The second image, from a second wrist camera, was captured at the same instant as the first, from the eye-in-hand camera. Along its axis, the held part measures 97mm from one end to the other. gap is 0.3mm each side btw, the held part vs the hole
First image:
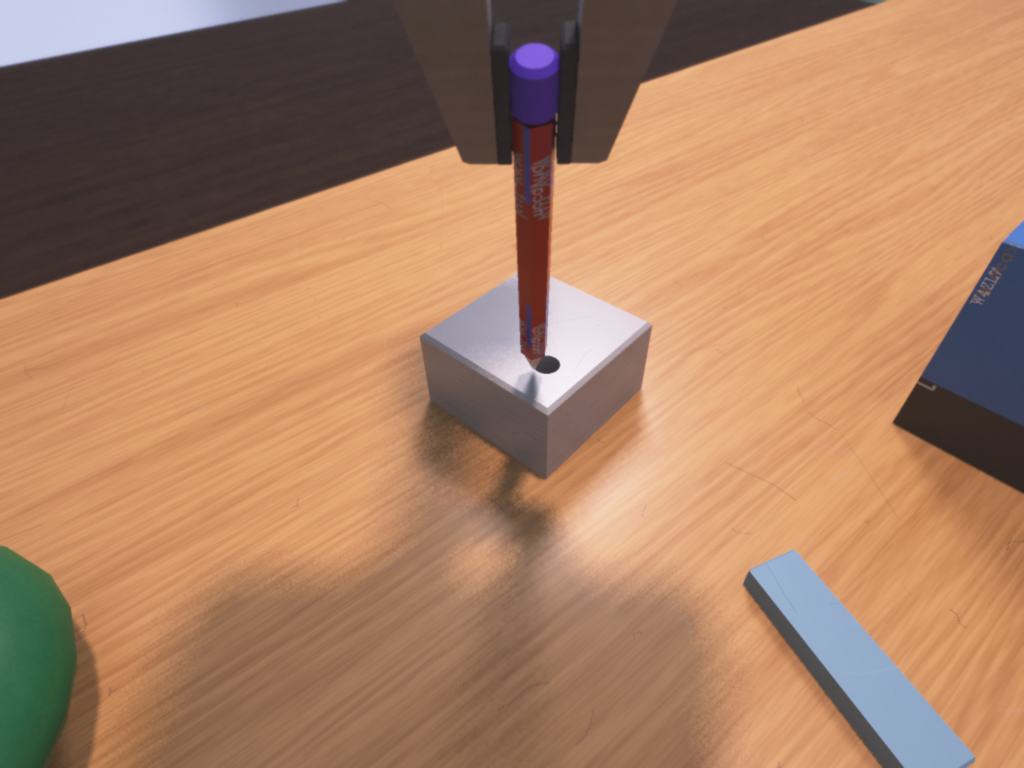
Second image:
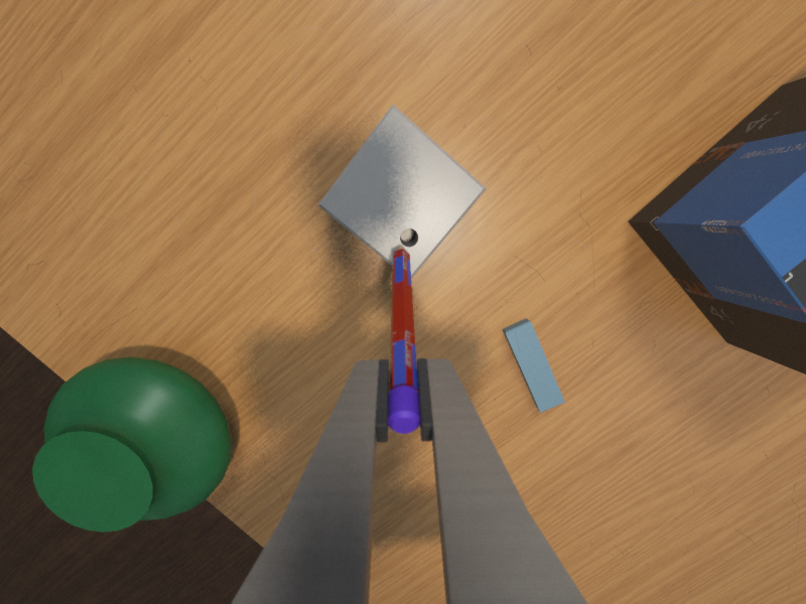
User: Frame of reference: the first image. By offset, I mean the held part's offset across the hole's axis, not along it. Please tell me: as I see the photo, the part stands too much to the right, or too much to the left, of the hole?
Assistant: Too much to the left
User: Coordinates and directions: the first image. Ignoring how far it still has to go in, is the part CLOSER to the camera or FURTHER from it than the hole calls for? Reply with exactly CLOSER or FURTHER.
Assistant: CLOSER
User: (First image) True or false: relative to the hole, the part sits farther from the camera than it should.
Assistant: False
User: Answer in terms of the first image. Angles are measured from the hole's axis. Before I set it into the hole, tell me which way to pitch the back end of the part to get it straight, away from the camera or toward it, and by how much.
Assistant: Away from the camera by 19.8°
